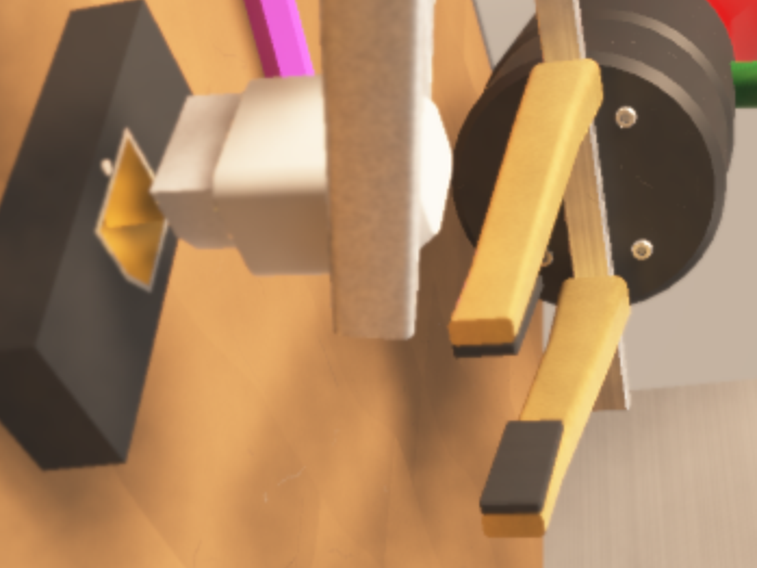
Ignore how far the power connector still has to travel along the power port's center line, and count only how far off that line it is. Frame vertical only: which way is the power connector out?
Toward the top
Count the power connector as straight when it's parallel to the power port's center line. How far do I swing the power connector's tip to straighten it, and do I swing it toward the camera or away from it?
4°, toward the camera
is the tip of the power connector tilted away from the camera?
yes
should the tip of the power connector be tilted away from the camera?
no
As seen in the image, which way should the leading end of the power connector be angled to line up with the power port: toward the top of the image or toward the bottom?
bottom
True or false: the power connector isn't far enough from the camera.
True
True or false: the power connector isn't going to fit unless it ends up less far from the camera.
False
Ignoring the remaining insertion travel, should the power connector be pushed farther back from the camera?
Yes.
